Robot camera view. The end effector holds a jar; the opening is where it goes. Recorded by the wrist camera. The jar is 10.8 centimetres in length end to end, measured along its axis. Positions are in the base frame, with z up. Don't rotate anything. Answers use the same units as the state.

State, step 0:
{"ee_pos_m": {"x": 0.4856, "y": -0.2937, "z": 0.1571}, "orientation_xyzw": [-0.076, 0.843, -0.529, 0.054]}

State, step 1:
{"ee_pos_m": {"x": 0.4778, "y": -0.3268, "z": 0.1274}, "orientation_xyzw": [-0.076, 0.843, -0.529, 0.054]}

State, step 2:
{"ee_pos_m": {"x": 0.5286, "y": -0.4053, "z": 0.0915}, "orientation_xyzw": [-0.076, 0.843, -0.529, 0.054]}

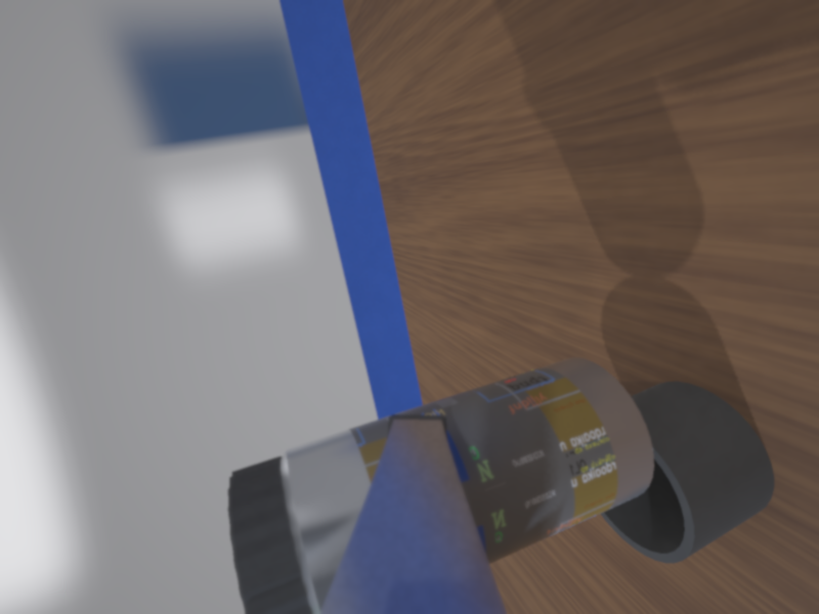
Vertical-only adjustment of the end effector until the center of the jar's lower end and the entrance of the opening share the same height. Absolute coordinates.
{"x": 0.5286, "y": -0.4053, "z": 0.0797}

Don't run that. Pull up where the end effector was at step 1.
{"x": 0.4778, "y": -0.3268, "z": 0.1274}

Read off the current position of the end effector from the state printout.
{"x": 0.5286, "y": -0.4053, "z": 0.0915}

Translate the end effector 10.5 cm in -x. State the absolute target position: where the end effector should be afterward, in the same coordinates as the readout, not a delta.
{"x": 0.4236, "y": -0.4053, "z": 0.0915}
